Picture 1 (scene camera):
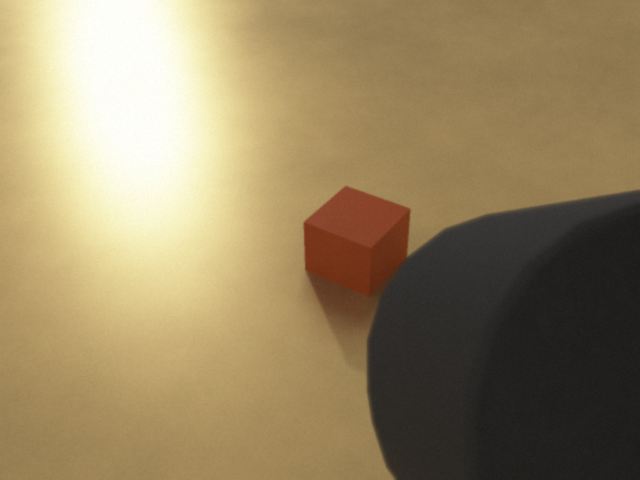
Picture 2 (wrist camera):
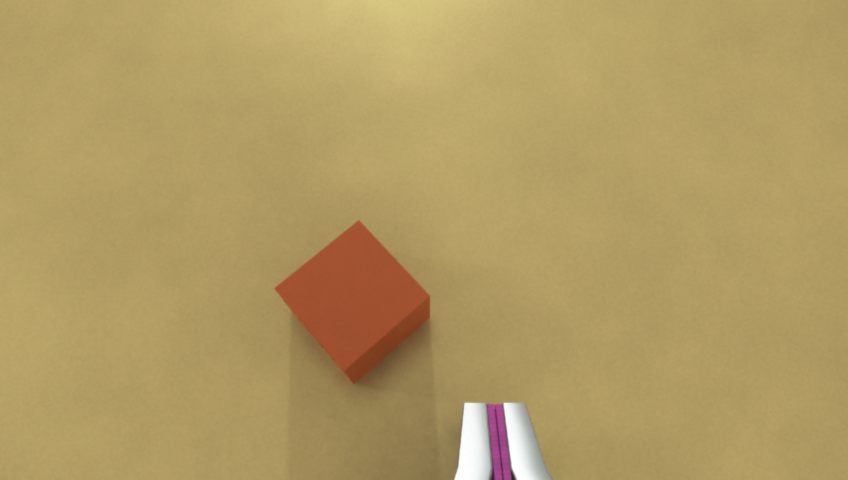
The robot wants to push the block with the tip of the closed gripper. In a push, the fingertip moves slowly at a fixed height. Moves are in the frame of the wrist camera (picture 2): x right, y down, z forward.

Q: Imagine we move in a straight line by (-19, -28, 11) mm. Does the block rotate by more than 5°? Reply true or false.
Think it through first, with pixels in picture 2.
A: The push goes from (492, 431) to (405, 296).
In picture 2, it goes mostly up.
The center of mass is at (356, 303).
The push's line passes right of the center of mass.
Pushing up, right of the center of mass, turns it counterclockwise.
Answer: true

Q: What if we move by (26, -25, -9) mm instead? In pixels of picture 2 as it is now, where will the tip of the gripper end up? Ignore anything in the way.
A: (626, 320)
